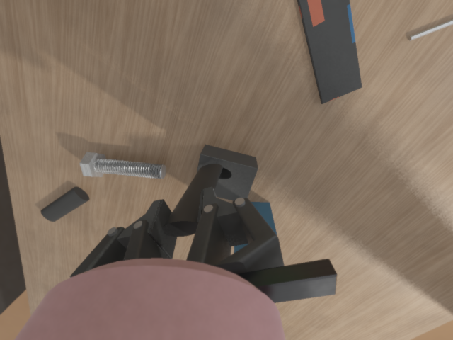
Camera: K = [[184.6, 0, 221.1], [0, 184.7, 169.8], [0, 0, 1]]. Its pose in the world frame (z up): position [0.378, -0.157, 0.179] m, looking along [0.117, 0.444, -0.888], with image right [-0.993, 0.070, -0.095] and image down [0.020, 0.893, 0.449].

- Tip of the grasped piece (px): (210, 169)
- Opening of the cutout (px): (218, 172)
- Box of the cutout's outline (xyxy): [205, 165, 231, 178]
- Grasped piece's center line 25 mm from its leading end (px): (203, 183)
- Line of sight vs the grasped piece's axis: 28°
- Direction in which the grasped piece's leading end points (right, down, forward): [0.16, -0.42, 0.89]
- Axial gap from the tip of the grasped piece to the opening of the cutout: 6.7 mm
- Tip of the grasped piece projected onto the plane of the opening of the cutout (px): (211, 166)
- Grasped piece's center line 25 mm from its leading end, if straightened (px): (205, 184)
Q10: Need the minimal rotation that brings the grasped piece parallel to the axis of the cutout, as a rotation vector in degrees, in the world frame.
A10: [-2, -3, 0]
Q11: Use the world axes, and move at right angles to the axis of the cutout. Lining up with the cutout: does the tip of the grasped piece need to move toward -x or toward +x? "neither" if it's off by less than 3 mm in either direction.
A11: -x
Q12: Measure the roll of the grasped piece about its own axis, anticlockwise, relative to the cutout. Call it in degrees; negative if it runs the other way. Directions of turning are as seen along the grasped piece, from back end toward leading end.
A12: 30
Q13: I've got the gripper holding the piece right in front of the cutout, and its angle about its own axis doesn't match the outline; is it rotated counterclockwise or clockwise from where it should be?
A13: It's rotated 30° counterclockwise from where it should be.
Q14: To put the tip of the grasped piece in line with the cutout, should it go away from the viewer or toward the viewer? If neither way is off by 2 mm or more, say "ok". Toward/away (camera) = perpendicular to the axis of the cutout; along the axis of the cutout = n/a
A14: Away
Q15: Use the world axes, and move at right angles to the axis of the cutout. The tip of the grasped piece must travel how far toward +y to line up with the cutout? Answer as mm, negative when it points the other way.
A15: 6.5
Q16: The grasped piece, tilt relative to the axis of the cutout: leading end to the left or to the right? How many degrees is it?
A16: 4° right
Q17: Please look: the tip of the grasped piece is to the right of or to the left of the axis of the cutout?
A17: Left
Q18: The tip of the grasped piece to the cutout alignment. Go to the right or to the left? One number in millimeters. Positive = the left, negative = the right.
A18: -8.1
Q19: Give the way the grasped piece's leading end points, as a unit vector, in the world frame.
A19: [-0.06, 0.03, -1.00]
